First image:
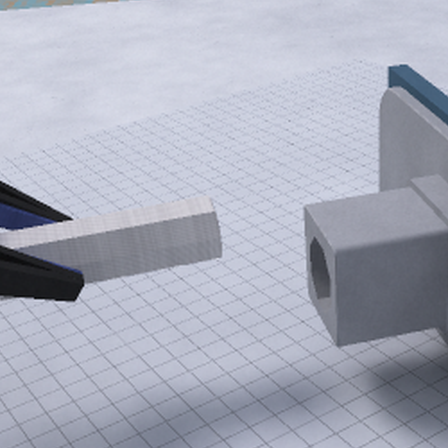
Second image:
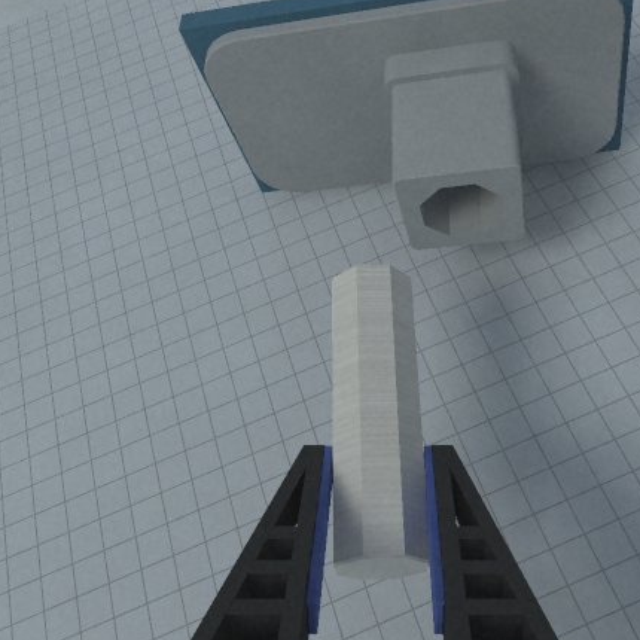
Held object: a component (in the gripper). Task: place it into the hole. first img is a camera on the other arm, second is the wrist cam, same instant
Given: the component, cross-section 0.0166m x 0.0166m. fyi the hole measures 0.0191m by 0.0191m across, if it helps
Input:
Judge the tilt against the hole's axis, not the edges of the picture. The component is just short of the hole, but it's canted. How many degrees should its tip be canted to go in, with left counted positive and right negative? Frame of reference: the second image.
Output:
-2°
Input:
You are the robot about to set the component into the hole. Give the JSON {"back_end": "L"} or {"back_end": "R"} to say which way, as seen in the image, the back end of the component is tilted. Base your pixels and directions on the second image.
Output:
{"back_end": "R"}
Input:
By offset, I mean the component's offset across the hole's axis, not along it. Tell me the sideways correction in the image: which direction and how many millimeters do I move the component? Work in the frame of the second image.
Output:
Right, 20.8 mm
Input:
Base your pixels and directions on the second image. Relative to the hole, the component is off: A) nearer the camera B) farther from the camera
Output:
A
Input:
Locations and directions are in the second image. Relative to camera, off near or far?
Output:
Near
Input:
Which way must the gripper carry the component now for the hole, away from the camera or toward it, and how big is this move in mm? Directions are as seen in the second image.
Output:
Away from the camera, 6.1 mm.
